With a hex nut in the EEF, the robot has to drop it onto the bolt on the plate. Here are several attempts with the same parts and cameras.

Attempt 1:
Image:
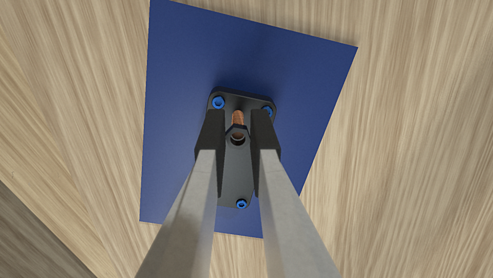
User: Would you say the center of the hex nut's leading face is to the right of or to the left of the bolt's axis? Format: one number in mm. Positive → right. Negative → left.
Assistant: 0.0
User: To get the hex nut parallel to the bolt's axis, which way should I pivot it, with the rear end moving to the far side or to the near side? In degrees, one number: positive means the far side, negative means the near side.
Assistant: 0
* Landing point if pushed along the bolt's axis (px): [237, 133]
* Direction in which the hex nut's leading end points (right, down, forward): [-0.03, -0.42, 0.91]

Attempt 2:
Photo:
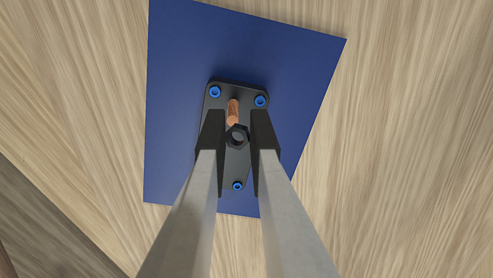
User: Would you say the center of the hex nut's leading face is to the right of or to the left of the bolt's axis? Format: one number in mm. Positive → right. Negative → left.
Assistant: 3.1
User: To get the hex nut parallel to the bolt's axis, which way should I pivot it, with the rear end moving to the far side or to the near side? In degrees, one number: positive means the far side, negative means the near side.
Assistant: 4
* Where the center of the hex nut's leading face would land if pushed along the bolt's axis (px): [239, 122]
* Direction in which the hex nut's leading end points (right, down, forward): [0.23, -0.39, 0.89]

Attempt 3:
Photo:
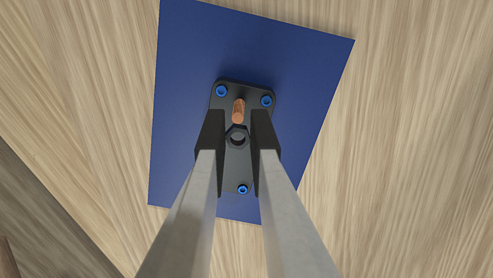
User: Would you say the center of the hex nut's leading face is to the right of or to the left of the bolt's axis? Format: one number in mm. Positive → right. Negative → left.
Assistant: 0.9
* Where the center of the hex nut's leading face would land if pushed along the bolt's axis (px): [238, 124]
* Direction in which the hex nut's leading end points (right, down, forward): [-0.03, -0.42, 0.91]

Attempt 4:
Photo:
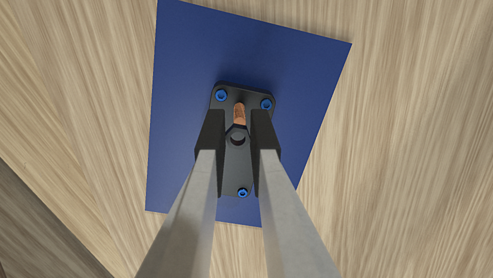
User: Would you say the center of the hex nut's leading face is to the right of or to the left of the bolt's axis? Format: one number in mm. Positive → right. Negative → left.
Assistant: -0.9
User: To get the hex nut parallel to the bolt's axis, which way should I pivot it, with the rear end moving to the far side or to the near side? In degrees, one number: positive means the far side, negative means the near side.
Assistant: 0
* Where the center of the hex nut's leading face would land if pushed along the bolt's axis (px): [237, 125]
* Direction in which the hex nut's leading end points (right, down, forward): [-0.03, -0.42, 0.91]

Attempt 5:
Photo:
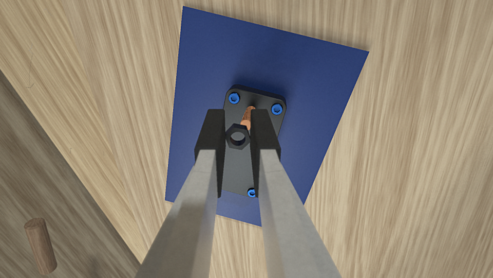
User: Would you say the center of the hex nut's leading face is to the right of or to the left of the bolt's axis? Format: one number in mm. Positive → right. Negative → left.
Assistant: -2.1
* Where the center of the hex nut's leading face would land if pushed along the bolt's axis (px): [243, 121]
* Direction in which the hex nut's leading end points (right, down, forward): [-0.03, -0.42, 0.91]

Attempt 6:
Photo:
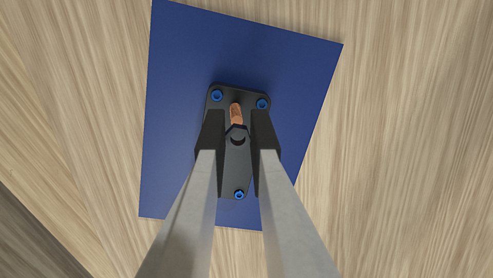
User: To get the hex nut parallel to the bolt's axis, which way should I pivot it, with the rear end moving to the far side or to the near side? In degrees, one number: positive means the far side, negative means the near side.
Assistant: -2
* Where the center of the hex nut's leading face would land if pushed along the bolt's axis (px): [236, 126]
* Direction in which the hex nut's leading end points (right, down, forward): [-0.03, -0.42, 0.91]

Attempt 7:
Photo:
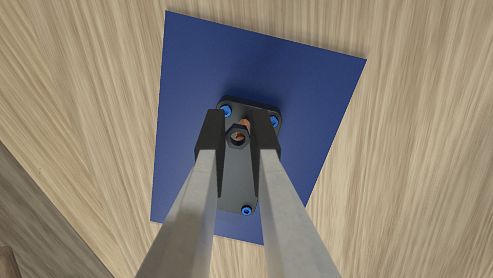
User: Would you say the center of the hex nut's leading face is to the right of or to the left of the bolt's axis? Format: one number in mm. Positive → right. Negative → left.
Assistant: -2.0
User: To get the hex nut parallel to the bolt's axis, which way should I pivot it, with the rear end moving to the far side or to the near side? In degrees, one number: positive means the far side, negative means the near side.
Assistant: 0
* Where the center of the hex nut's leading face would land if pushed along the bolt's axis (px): [238, 132]
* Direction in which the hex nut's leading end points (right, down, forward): [-0.03, -0.42, 0.91]
